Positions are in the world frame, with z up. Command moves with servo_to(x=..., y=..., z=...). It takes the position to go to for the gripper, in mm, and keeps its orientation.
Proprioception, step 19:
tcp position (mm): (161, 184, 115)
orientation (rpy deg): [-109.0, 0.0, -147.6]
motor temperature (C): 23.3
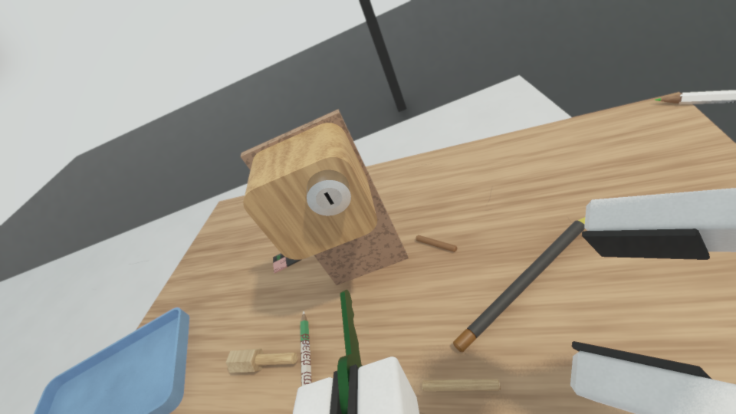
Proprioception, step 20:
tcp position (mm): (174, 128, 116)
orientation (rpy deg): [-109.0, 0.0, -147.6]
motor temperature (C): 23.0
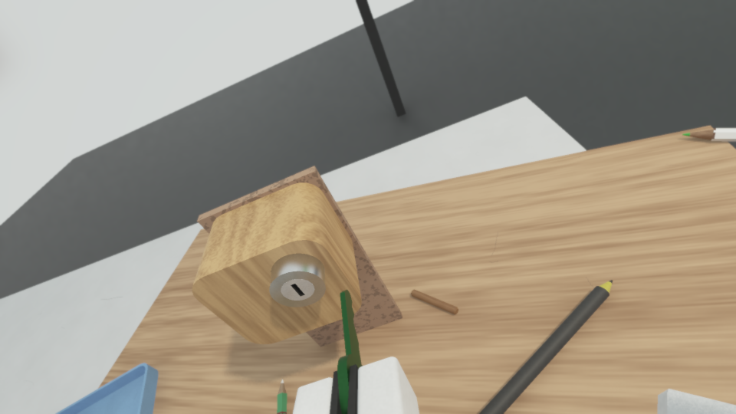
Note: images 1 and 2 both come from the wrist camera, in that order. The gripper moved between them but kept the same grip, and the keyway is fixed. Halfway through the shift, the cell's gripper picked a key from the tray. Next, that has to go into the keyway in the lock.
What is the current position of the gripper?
(174, 128, 116)
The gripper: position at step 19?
(161, 184, 115)
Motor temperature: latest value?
23.0 C
